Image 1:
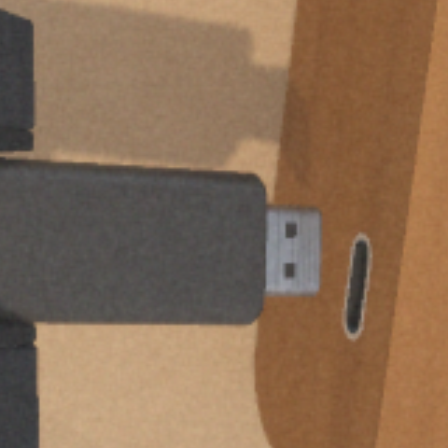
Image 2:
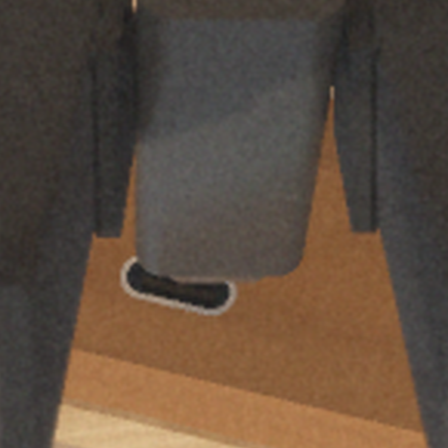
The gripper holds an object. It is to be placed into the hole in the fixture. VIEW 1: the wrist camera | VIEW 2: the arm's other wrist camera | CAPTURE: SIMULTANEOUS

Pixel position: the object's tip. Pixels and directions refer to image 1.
[315, 251]

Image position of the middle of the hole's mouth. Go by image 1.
[357, 286]

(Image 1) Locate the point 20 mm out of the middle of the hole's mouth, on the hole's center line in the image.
[152, 284]

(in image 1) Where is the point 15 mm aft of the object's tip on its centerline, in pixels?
[165, 246]

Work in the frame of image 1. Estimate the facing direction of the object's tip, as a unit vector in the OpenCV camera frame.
[0.86, 0.04, 0.52]

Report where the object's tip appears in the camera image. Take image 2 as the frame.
[216, 269]

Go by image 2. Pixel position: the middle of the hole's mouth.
[178, 284]

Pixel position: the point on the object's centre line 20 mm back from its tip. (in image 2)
[225, 162]

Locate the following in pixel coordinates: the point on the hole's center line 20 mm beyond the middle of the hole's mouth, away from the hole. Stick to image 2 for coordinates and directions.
[180, 160]

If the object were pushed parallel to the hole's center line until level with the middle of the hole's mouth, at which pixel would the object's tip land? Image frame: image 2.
[215, 297]

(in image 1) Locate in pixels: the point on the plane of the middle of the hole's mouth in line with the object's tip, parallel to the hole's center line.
[364, 252]

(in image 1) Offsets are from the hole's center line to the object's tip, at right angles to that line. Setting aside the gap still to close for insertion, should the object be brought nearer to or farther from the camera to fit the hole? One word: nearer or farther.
farther

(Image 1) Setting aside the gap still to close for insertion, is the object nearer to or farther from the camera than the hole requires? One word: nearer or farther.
nearer

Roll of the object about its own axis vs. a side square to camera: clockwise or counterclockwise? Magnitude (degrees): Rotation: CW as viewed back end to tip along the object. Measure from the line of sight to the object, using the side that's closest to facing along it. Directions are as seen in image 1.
1° counterclockwise

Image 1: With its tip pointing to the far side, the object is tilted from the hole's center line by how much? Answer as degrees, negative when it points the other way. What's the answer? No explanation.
+5

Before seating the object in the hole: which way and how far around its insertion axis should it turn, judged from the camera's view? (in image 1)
clockwise 15°

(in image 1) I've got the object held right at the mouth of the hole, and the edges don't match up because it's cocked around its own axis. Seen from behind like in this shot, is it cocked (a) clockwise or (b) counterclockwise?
b
